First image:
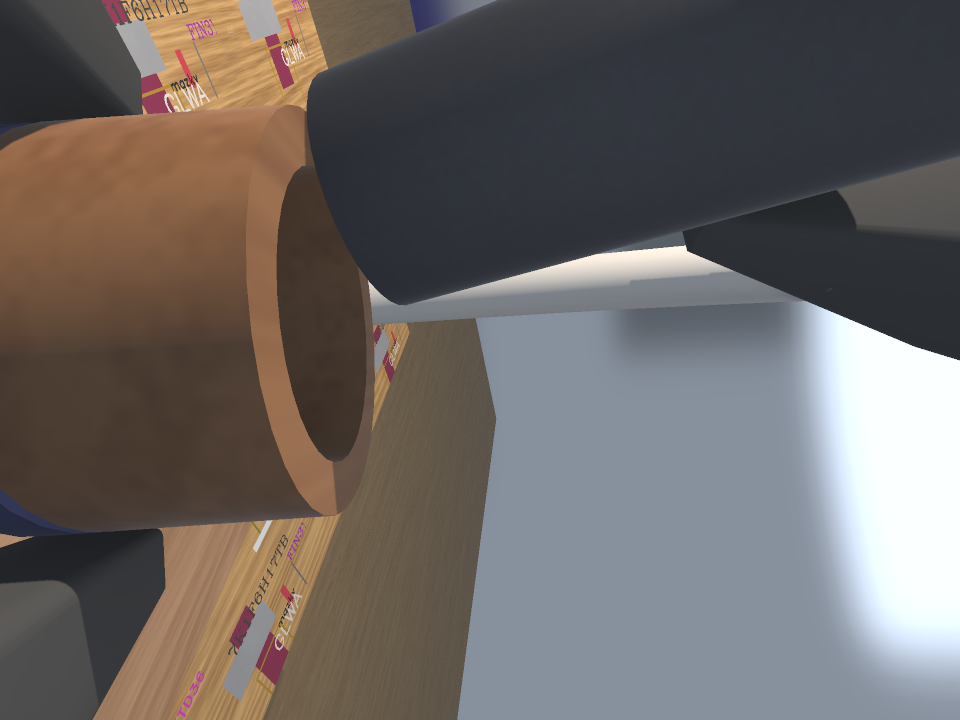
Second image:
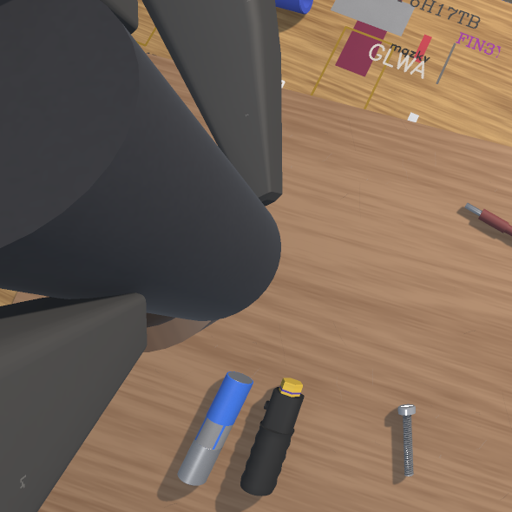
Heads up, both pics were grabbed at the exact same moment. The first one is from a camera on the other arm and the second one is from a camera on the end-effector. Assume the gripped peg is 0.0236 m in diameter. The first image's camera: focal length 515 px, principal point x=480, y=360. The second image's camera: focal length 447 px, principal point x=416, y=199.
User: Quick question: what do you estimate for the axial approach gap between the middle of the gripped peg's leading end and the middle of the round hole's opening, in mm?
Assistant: 3.5
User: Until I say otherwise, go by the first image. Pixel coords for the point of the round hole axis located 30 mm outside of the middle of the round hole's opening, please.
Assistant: x=659, y=294
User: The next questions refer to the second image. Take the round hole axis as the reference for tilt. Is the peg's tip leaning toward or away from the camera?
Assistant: It's leaning away from the camera.
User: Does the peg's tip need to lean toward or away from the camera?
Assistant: It needs to lean toward the camera.
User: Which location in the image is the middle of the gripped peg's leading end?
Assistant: x=213, y=252
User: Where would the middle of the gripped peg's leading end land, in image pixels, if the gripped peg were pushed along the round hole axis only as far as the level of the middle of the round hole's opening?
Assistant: x=220, y=250
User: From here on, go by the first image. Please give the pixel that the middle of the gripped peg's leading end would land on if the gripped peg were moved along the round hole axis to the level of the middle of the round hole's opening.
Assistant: x=341, y=197
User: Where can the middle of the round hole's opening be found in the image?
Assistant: x=333, y=317
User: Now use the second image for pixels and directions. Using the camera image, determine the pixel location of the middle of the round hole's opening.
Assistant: x=139, y=255
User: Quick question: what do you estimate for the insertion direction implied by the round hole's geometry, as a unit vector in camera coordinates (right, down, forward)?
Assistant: [-0.07, 0.03, 1.00]
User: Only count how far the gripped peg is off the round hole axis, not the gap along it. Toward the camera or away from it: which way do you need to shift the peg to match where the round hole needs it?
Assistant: Away
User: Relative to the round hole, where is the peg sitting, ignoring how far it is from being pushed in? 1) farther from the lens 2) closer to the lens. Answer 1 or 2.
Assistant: 2
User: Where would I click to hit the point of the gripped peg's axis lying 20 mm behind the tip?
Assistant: x=161, y=221
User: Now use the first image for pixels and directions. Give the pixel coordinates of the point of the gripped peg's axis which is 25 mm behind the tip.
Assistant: x=619, y=114
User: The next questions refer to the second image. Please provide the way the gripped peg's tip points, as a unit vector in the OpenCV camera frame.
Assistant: [-0.08, 0.32, 0.94]
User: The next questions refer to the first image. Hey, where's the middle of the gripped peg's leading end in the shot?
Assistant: x=375, y=194
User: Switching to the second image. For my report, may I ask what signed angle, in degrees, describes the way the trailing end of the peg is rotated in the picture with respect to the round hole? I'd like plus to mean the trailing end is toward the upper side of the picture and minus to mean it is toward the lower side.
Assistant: +16°
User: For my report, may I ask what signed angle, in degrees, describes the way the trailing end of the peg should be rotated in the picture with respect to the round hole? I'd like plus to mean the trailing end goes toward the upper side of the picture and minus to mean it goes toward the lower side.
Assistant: -16°
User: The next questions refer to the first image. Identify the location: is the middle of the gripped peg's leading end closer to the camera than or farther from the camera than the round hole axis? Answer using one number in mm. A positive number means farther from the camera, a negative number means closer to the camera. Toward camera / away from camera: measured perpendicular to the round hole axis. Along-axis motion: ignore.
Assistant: 8.8
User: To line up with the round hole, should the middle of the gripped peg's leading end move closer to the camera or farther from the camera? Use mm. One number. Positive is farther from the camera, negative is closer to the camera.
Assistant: -8.8
